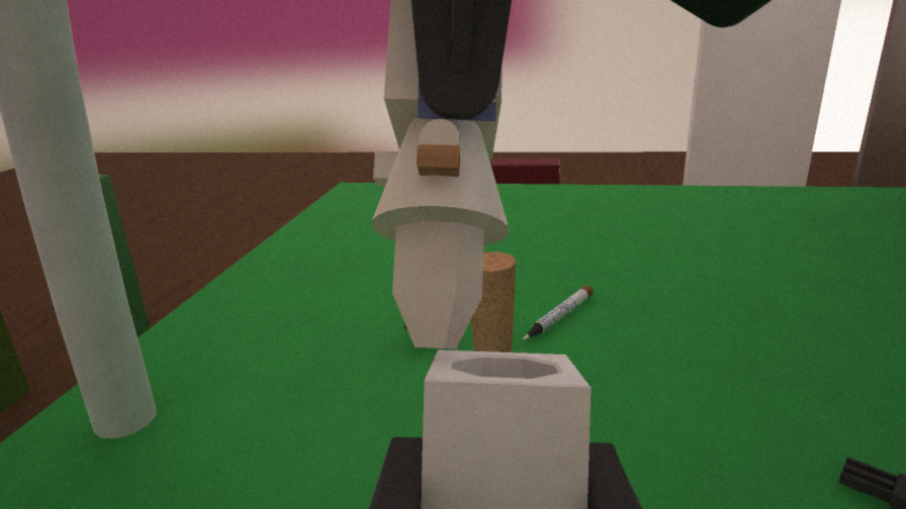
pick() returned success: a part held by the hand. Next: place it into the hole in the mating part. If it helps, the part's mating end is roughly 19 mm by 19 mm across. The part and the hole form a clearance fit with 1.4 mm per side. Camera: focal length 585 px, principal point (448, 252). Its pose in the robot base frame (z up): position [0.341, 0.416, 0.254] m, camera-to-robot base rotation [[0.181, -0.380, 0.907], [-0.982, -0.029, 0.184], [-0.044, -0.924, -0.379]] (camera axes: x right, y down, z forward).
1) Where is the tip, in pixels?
(435, 348)
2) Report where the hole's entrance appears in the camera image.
(503, 365)
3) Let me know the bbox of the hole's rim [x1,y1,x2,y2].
[450, 354, 559, 377]
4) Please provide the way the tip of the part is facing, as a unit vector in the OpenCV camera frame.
[-0.04, 0.99, -0.16]
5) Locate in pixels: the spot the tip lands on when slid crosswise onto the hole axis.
(504, 353)
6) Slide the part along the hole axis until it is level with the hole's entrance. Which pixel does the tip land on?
(435, 359)
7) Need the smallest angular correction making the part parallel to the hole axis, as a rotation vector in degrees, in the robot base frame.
[1, -10, 0]
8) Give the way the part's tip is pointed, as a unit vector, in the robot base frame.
[-0.53, -0.02, -0.85]
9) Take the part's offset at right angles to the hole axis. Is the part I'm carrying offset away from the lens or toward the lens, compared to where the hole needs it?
It's offset away from the lens.
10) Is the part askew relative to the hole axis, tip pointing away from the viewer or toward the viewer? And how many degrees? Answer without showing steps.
toward, 10.3°
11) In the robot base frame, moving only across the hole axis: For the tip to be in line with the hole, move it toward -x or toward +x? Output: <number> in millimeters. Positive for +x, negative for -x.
-2
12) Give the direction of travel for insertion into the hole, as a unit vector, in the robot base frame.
[-0.37, 0.00, -0.93]
